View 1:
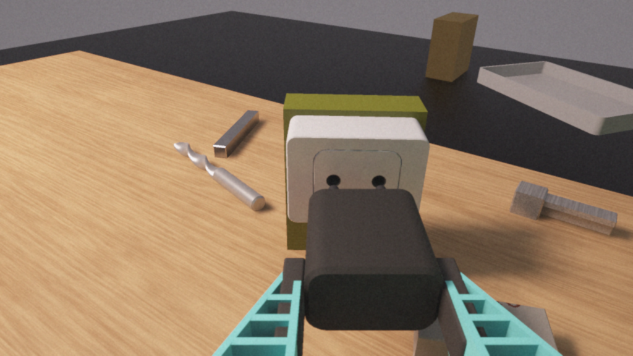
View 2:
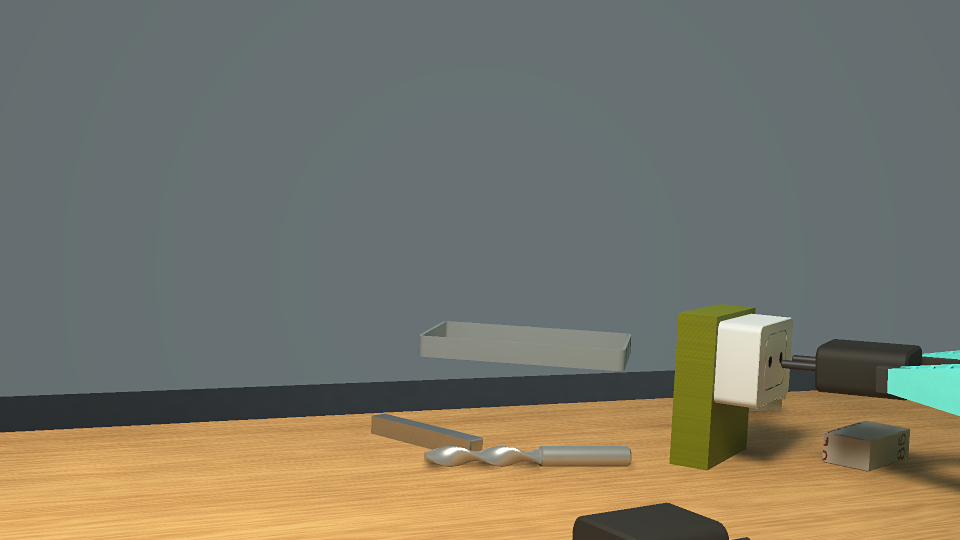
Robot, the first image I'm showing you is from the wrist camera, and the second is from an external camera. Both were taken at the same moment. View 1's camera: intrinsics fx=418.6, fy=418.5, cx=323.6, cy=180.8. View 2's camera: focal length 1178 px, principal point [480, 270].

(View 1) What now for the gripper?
It's lined up and straight, so push it straight in.
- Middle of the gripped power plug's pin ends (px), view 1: [357, 189]
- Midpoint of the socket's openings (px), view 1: [356, 181]
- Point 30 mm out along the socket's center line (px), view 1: [361, 223]
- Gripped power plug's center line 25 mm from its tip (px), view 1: [361, 224]
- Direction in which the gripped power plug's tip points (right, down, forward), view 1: [0.00, -0.48, 0.88]
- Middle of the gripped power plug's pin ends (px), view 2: [787, 361]
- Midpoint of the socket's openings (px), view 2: [775, 359]
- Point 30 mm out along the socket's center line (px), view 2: [833, 366]
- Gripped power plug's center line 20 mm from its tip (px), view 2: [826, 364]
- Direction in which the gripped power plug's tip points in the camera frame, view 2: [-0.86, -0.05, 0.51]
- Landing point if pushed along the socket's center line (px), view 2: [775, 359]
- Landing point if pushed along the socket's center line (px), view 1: [356, 181]
